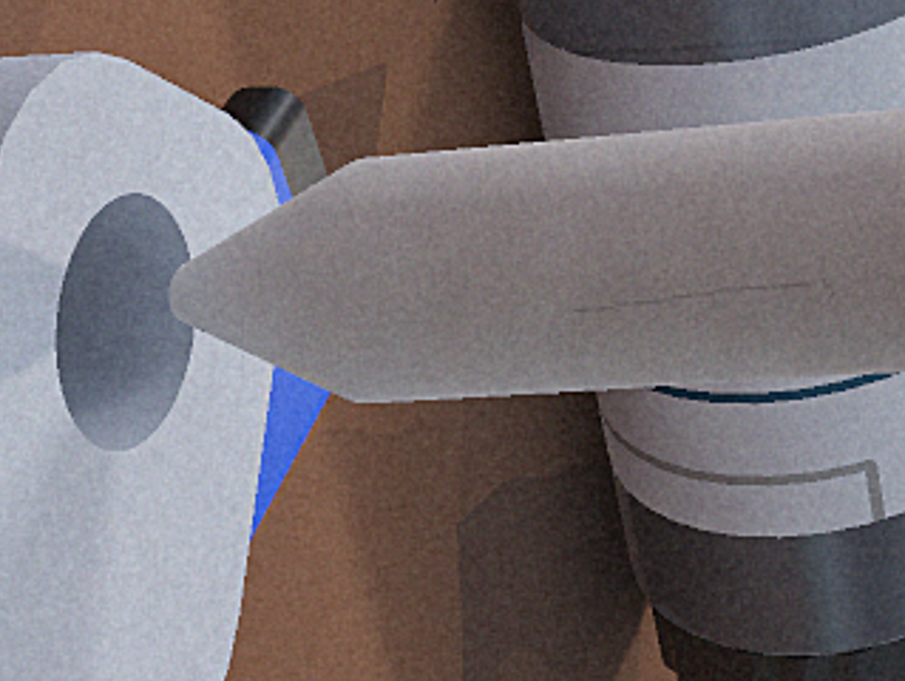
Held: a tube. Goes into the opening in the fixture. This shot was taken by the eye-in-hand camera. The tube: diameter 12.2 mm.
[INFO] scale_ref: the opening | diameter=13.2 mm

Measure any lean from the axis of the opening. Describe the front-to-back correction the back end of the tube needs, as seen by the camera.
Leaning away from the camera
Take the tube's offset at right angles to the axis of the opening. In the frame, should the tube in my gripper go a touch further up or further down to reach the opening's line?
down
